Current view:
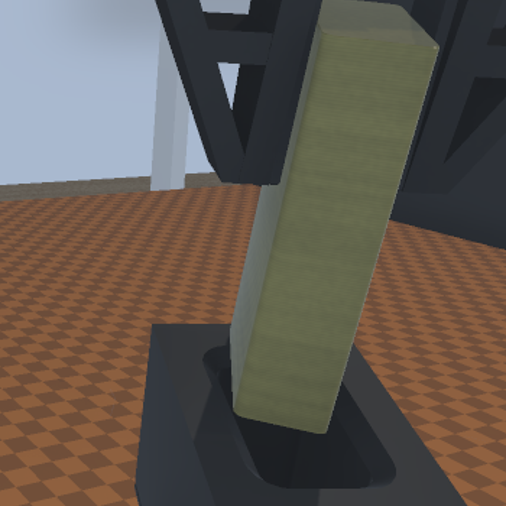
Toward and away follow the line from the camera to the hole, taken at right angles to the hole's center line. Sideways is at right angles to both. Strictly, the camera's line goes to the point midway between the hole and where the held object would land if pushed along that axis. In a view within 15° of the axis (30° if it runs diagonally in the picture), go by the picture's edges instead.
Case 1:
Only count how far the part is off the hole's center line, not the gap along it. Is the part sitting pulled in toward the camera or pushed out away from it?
Pushed out away from the camera, 4.5 mm.
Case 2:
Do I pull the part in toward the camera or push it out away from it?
Pull it in toward the camera, 4.5 mm.
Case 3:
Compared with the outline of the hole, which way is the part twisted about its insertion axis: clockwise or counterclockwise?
It's twisted clockwise.
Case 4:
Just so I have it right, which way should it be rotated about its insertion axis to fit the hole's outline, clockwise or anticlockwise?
Anticlockwise
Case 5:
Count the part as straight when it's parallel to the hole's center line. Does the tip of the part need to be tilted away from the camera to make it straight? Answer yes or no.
yes
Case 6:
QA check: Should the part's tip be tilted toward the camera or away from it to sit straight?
The tip should be tilted 2° away from the camera.
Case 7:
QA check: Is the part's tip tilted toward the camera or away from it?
The tip is tilted 2° toward the camera.
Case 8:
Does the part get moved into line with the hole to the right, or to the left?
right
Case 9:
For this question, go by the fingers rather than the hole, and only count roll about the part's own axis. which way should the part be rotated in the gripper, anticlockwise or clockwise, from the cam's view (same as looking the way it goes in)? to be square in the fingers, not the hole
anticlockwise
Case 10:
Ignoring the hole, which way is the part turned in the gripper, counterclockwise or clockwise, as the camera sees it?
It's turned clockwise in the gripper.
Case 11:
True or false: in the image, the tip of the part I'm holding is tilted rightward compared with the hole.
False
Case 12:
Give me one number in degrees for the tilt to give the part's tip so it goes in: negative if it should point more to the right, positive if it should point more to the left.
-3°
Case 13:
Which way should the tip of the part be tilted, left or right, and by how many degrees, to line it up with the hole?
Right, 3 degrees
